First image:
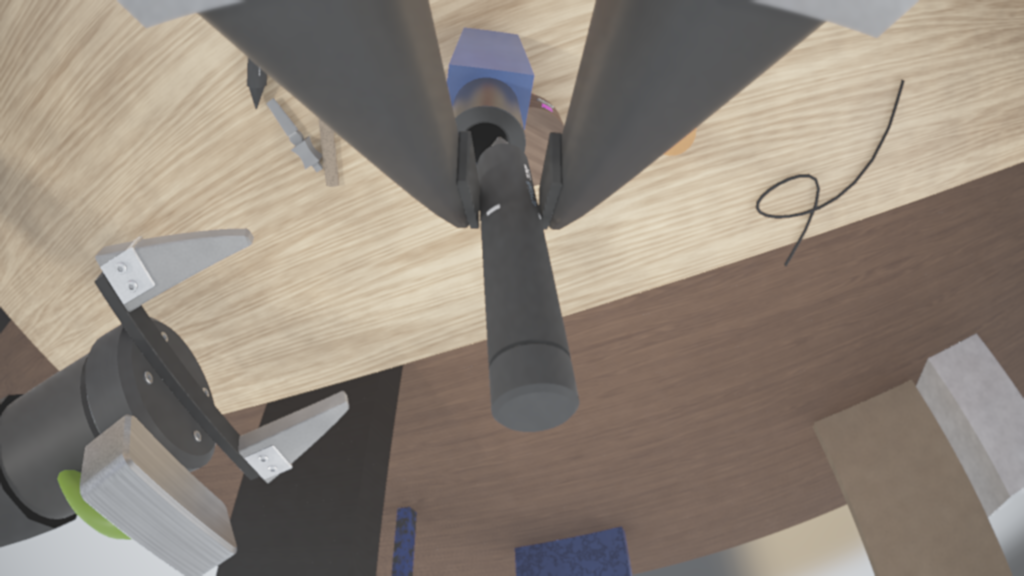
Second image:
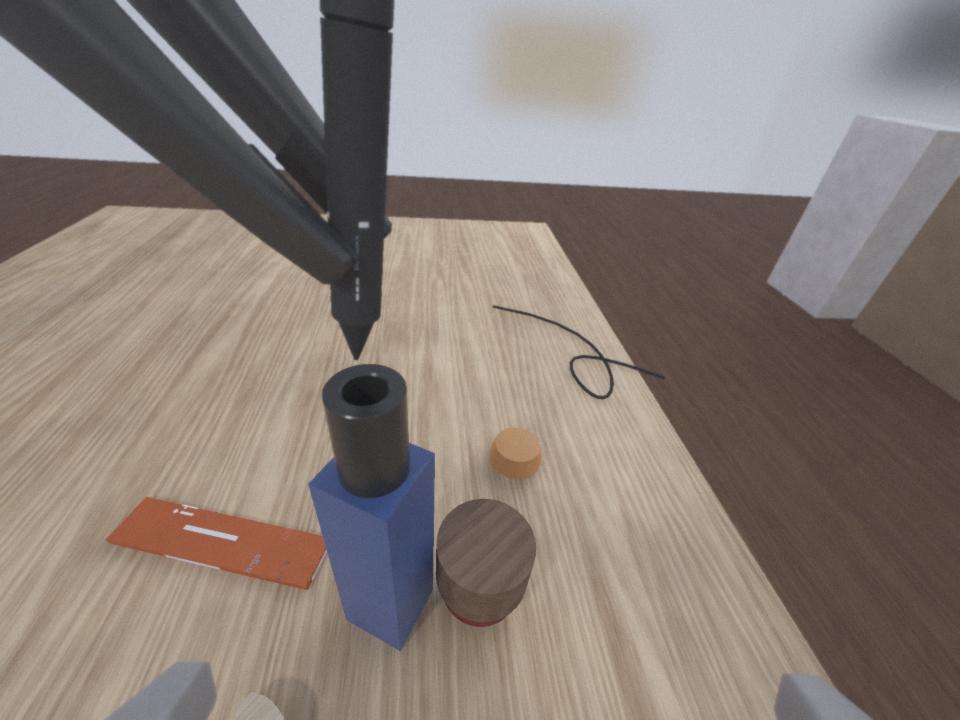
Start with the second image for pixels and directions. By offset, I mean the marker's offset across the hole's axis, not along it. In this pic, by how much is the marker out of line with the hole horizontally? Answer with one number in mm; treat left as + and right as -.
+1.6 mm
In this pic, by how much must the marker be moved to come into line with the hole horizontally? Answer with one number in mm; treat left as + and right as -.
-1.6 mm
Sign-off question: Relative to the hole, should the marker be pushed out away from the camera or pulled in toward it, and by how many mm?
In toward the camera, 6.7 mm
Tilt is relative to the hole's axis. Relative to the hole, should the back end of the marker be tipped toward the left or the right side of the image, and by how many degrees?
Toward the left side, 6 degrees
